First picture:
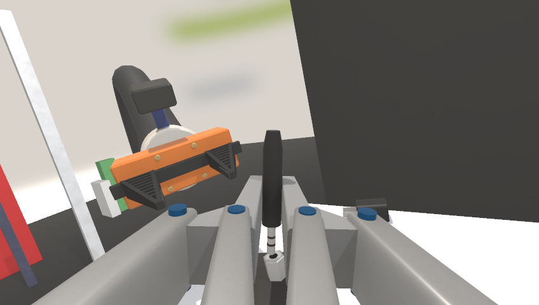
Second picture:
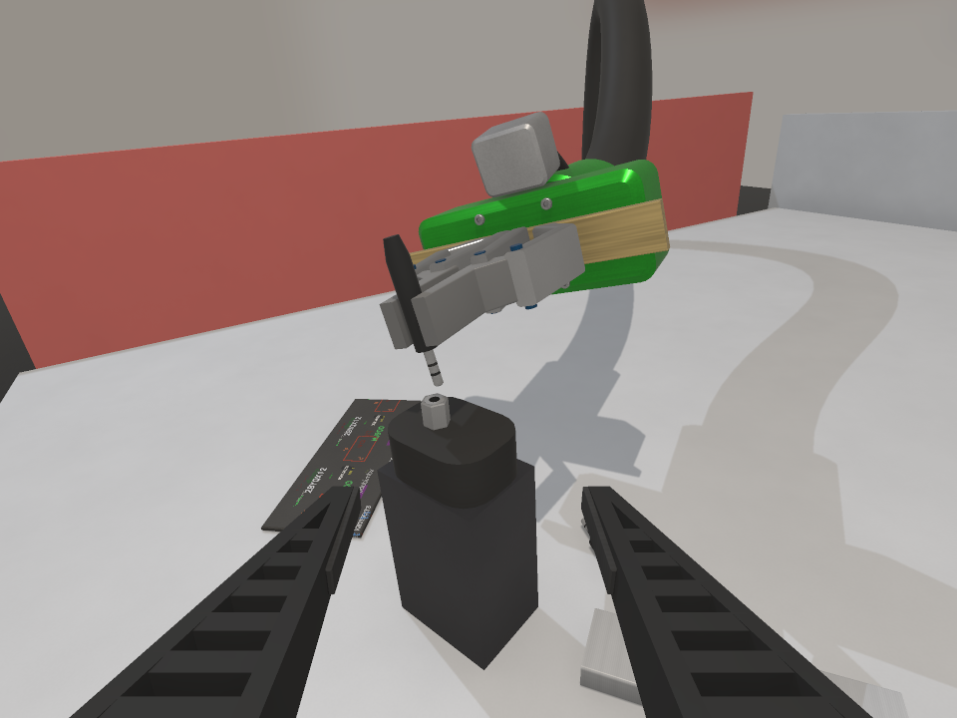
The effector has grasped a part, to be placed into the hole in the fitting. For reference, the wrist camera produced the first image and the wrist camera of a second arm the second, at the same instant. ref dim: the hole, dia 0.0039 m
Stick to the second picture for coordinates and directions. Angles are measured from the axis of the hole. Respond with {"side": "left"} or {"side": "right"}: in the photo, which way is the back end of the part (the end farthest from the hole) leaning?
{"side": "left"}

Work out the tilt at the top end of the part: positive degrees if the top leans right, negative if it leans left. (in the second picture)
-10.9°

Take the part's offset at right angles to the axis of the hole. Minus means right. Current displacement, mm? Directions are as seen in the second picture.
-2 mm

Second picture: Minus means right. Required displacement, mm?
2 mm

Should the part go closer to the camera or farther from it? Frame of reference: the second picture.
Closer

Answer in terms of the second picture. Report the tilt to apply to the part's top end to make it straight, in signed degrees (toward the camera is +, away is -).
+7.3°

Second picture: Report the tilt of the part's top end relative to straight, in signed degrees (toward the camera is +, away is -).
-7.3°
